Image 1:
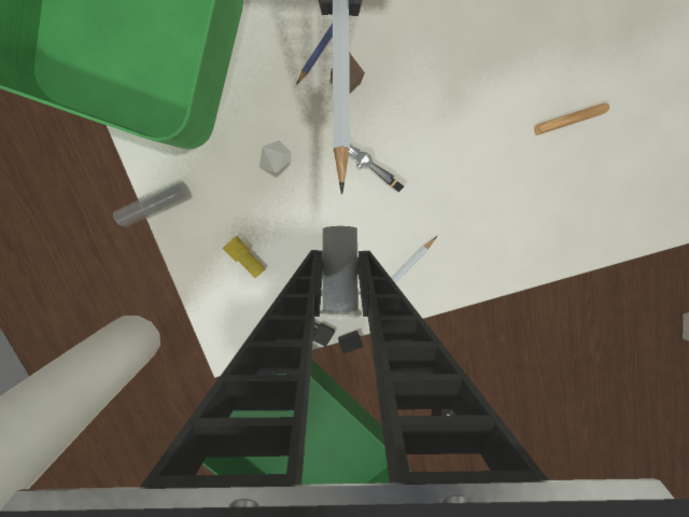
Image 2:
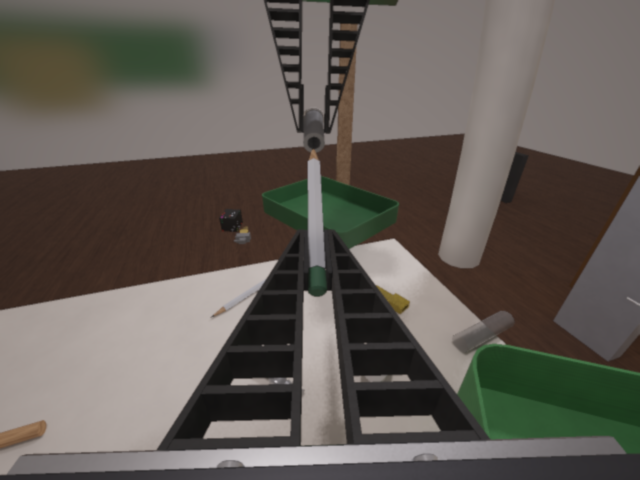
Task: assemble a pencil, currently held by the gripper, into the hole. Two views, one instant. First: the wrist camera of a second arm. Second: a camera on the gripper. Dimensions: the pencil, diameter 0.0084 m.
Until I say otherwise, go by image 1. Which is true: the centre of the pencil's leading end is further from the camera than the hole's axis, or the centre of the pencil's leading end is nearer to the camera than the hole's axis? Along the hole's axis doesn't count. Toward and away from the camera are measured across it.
nearer

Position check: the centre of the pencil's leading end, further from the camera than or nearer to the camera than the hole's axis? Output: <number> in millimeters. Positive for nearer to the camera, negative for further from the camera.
5.0

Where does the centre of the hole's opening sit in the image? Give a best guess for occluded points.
[340, 228]

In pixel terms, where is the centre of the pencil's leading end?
[341, 194]

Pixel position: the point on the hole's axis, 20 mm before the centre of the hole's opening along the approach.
[339, 185]

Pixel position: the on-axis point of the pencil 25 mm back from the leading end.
[341, 139]

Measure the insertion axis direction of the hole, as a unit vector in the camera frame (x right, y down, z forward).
[0.01, 1.00, -0.07]

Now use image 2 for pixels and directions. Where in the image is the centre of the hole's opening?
[314, 143]

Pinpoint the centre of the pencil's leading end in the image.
[313, 147]

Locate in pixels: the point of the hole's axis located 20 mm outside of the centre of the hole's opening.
[314, 158]

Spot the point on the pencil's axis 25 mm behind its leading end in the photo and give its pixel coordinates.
[313, 168]

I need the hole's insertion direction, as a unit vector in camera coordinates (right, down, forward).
[-0.03, -0.75, 0.67]

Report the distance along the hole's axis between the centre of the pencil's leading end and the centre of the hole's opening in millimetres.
14.6 mm

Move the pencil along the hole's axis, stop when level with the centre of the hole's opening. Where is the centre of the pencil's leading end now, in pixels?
[313, 136]

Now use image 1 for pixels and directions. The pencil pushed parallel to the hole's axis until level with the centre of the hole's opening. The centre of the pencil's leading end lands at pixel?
[342, 227]
